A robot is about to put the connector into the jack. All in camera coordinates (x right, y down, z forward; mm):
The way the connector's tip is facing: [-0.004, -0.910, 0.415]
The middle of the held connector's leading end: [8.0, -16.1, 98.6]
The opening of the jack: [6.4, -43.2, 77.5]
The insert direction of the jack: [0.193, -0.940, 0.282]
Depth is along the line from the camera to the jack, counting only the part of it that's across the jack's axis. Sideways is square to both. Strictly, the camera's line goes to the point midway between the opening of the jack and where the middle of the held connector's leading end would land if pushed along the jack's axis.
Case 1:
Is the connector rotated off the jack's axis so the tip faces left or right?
Left
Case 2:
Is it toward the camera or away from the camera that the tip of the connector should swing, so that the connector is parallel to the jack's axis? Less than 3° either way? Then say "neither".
Toward
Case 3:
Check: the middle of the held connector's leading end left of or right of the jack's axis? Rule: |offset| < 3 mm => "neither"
Right
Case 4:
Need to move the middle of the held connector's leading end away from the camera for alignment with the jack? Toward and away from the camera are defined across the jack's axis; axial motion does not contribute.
No
